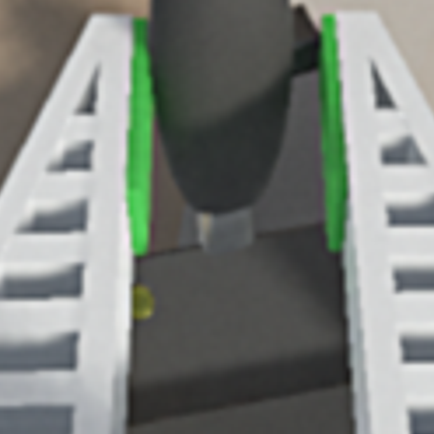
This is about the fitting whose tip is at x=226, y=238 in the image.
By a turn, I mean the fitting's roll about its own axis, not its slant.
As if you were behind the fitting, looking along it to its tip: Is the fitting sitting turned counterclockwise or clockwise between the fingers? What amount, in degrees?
counterclockwise, 19 deg

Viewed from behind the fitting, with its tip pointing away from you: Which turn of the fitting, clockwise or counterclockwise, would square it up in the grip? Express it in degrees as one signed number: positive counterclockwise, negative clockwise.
-19

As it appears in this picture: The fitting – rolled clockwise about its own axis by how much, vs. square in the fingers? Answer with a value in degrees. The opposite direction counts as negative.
-19
